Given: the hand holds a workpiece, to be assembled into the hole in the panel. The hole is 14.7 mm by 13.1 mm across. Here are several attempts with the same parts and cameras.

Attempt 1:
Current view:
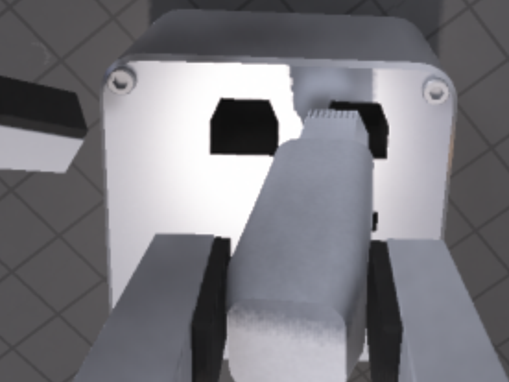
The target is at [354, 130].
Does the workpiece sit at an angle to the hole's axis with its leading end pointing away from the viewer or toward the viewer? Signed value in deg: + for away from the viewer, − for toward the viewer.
+1.1
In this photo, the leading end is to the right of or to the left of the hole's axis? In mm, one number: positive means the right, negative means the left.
-4
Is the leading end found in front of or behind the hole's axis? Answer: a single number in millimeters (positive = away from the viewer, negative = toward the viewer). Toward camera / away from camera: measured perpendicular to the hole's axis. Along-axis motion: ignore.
-1
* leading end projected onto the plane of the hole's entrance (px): [333, 129]
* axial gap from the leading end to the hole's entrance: 4 mm

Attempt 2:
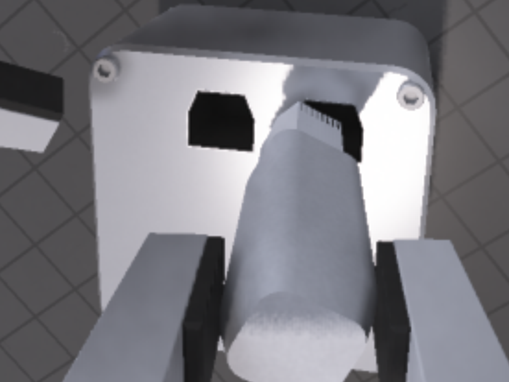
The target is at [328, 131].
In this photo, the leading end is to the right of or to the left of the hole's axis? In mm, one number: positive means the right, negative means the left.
-4
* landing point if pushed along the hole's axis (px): [307, 130]
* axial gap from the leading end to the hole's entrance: 3 mm

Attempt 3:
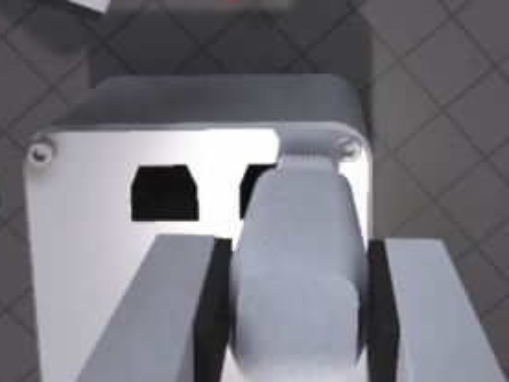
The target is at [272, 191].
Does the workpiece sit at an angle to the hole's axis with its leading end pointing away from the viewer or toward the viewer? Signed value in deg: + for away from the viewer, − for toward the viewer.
+9.3
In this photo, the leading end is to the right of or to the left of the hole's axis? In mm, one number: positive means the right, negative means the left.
+7
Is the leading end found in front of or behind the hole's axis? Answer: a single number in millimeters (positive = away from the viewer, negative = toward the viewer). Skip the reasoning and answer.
-4
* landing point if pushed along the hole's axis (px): [304, 175]
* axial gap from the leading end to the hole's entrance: 5 mm

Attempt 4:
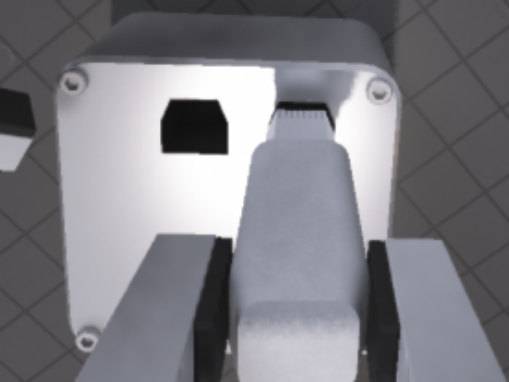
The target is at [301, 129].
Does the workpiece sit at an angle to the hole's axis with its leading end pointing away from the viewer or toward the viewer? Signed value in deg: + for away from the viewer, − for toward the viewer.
+0.5
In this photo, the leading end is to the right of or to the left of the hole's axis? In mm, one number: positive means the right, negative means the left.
0
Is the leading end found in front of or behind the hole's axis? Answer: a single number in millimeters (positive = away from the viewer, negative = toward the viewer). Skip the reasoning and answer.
-2
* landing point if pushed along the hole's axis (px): [300, 122]
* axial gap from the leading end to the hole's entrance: 7 mm
